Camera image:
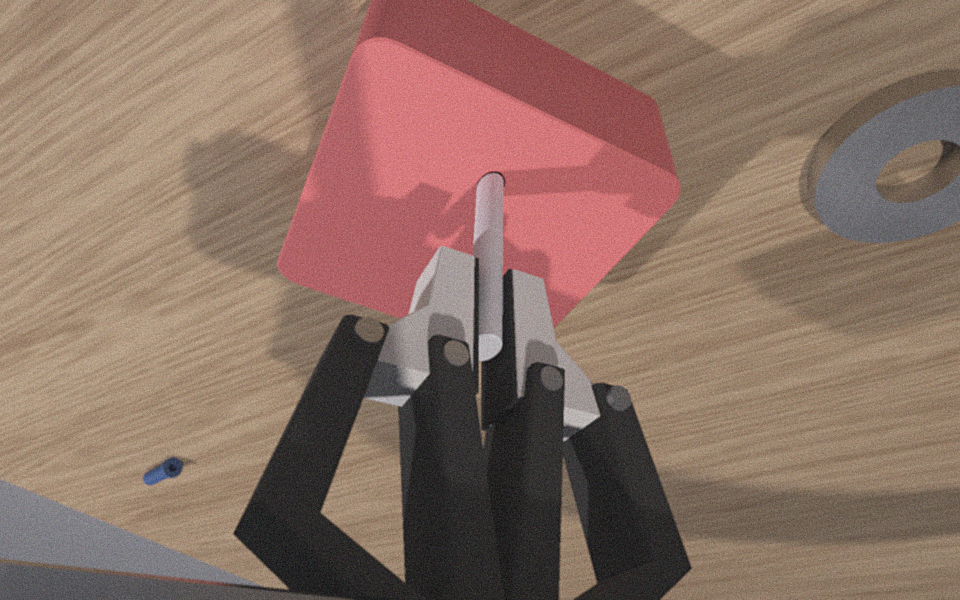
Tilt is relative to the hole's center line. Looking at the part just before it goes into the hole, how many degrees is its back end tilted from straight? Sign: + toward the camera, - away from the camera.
+3°
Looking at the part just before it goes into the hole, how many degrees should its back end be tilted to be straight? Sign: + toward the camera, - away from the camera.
-3°
